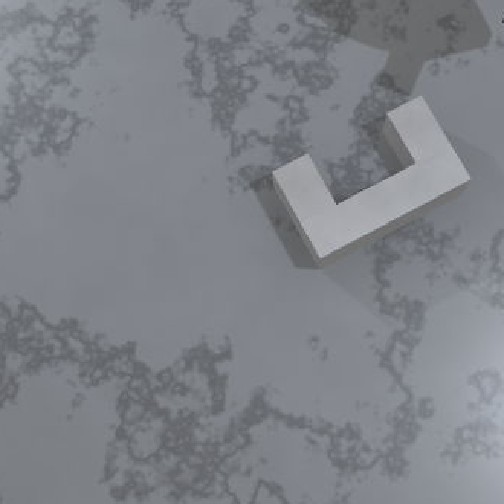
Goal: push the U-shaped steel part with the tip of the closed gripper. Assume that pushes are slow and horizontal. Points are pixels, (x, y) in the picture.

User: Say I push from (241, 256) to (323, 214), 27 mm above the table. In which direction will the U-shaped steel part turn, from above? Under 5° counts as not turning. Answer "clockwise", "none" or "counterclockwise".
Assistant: none
